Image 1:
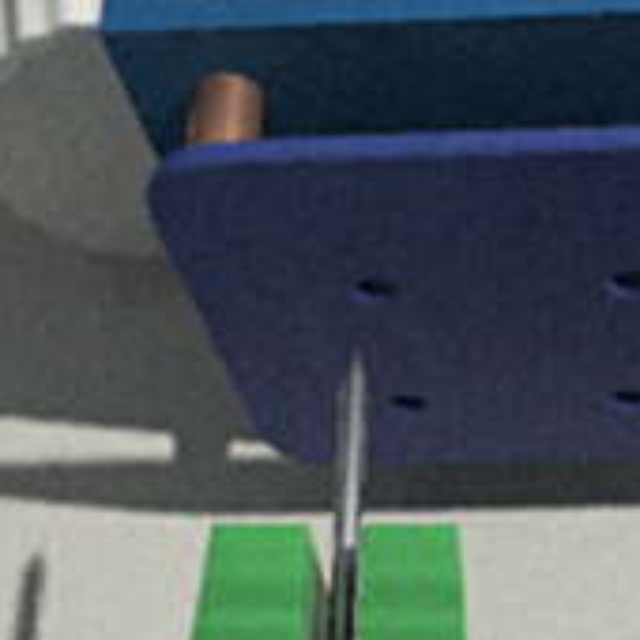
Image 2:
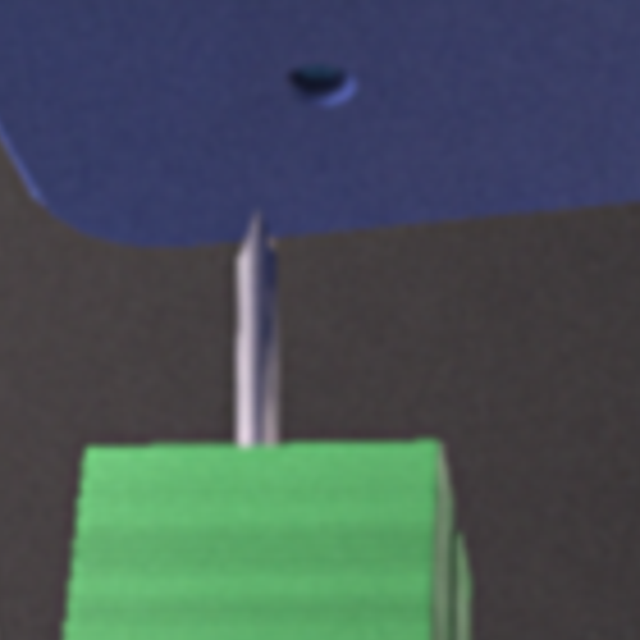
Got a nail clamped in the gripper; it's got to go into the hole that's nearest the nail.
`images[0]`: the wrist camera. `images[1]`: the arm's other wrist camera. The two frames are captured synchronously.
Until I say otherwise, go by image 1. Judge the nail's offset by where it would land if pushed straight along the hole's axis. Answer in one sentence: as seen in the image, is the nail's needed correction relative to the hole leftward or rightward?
Its needed correction is rightward.
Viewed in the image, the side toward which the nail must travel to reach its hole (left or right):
Right
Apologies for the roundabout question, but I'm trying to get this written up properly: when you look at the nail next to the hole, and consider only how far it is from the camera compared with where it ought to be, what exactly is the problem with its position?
It's too close to the camera
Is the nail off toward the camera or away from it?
toward
